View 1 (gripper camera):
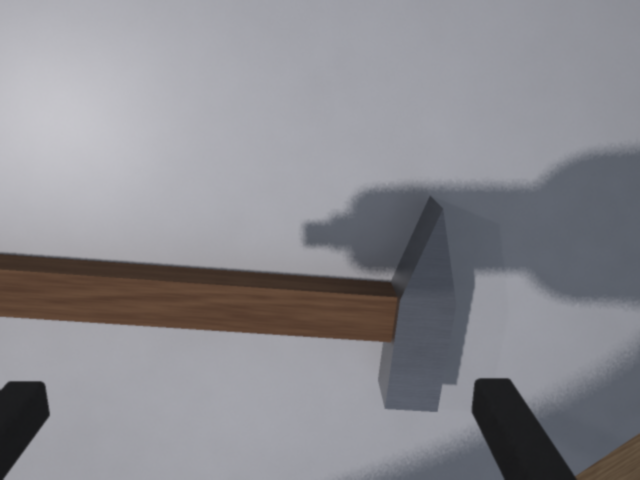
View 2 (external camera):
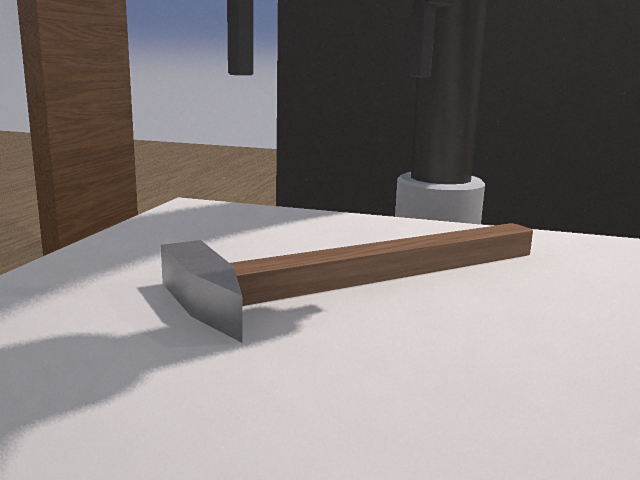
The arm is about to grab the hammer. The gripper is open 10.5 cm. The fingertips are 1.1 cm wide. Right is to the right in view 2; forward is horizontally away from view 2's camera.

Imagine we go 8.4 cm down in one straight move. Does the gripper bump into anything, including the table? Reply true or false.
false
